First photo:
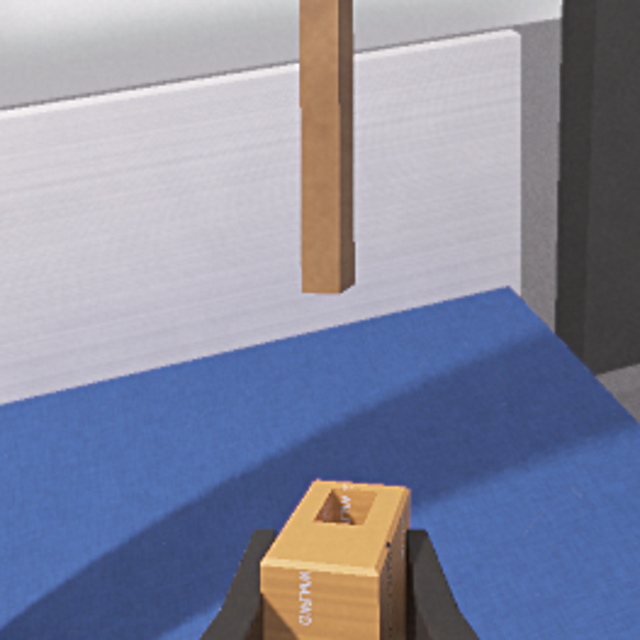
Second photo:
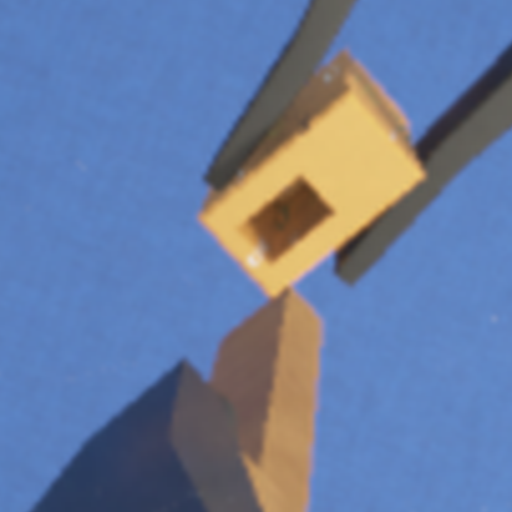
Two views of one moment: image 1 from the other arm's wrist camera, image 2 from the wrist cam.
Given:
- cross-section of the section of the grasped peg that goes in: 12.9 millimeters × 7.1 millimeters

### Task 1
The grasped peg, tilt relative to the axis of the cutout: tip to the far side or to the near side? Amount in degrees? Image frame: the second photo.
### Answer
1 deg to the near side

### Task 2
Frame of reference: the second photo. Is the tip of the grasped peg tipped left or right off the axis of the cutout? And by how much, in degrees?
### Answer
1 deg right

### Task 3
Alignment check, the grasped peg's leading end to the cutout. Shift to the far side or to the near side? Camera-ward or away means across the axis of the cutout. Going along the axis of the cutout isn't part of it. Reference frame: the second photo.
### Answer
near side
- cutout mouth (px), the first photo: [346, 505]
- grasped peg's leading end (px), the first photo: [329, 288]
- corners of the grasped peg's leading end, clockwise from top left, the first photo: [301, 293], [319, 283], [354, 284], [340, 294]
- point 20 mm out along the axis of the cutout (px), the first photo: [345, 397]
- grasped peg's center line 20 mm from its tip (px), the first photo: [328, 181]
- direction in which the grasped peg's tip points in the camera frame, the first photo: [0.01, 1.00, 0.03]
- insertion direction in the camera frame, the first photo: [0.01, 1.00, 0.05]
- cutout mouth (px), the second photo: [285, 220]
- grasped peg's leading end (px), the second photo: [271, 329]
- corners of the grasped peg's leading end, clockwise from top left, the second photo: [220, 338], [289, 283], [322, 320], [253, 374]
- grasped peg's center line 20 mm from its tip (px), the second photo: [261, 383]
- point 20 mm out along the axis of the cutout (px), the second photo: [281, 253]
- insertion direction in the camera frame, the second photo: [0.12, -0.27, 0.96]
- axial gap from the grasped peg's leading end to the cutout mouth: 39 mm
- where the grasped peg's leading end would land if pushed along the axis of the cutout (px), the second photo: [282, 252]
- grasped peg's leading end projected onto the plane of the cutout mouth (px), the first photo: [331, 495]

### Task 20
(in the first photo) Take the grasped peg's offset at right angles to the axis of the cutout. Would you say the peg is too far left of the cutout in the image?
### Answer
Yes

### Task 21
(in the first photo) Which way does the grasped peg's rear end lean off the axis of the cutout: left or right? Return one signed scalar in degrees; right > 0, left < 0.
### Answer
0
